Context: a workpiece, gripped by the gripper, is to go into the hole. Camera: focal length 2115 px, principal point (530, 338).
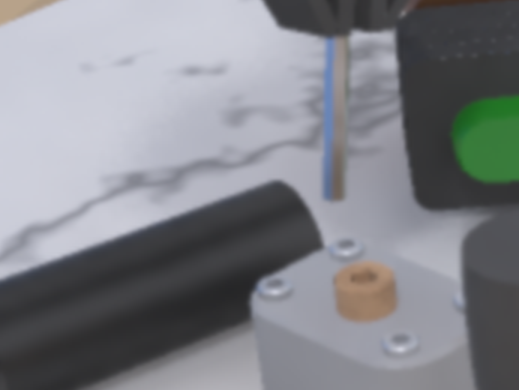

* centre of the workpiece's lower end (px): (334, 199)
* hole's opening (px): (363, 275)
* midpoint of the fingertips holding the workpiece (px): (335, 29)
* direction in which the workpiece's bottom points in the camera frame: [-0.05, 0.95, 0.30]
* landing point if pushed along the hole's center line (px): (340, 249)
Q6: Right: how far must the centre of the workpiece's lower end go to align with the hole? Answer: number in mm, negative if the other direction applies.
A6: 3
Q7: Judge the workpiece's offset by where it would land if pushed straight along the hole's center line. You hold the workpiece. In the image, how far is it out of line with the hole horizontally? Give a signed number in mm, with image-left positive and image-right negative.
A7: +3 mm
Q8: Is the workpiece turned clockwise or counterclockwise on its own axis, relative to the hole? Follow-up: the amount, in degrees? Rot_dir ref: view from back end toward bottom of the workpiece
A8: Hard to tell from this view: probably between 29.0° clockwise and 27.0° counterclockwise. I'd look again from closer, or from another side.
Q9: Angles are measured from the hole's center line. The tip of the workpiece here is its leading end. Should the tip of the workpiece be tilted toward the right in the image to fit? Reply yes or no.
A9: yes
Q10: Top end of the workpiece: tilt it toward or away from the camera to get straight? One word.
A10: toward
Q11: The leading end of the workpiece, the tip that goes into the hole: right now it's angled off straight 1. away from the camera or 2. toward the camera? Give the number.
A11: 2
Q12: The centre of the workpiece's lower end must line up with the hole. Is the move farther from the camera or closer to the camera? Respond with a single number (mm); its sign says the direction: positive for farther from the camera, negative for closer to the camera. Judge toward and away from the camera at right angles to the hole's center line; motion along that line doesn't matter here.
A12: -9
